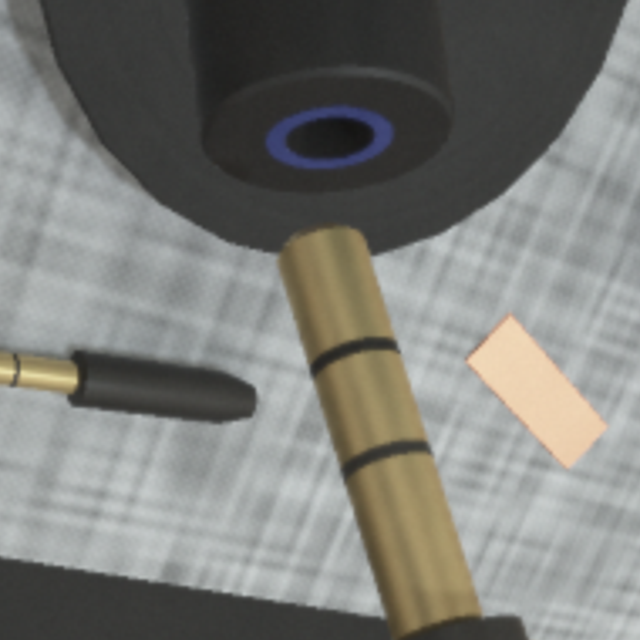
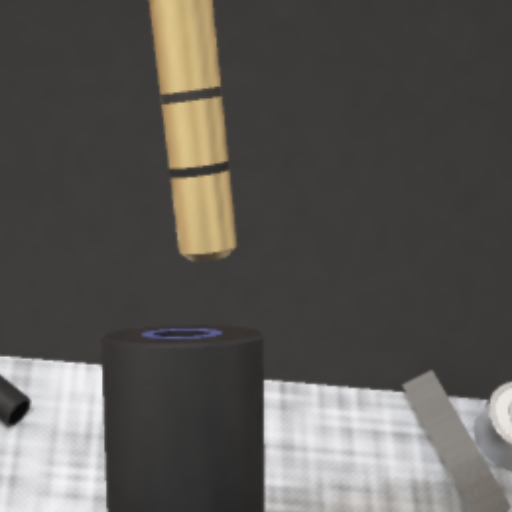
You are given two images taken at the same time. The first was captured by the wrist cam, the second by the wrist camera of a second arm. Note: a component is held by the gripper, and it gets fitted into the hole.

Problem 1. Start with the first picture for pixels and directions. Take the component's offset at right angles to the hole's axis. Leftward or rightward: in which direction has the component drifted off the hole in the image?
Leftward

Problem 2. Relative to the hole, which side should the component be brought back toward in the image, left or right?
Right

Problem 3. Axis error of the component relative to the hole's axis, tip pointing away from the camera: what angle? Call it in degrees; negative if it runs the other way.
3

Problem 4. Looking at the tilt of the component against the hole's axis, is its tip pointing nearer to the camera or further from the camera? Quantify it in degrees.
3 deg further

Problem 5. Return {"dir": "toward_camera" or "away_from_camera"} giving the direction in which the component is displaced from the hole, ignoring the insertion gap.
{"dir": "toward_camera"}

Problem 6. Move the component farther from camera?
Yes

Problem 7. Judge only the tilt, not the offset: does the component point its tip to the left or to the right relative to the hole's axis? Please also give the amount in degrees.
10 deg left

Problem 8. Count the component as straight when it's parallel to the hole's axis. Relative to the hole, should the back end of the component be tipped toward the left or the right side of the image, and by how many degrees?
Toward the left side, 10 degrees
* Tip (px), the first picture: [317, 239]
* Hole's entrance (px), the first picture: [329, 138]
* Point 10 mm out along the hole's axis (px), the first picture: [347, 272]
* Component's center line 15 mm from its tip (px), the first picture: [379, 438]
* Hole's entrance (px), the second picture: [181, 333]
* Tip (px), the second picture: [208, 256]
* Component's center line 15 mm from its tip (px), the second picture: [193, 115]
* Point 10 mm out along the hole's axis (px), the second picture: [180, 243]
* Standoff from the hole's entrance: 8.5 mm
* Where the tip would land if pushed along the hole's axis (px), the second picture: [210, 334]
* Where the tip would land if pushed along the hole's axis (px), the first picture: [302, 122]

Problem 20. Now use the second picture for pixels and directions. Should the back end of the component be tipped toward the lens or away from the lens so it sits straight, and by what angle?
Away from the lens, 8°

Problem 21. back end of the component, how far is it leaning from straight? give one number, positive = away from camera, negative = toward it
-8°
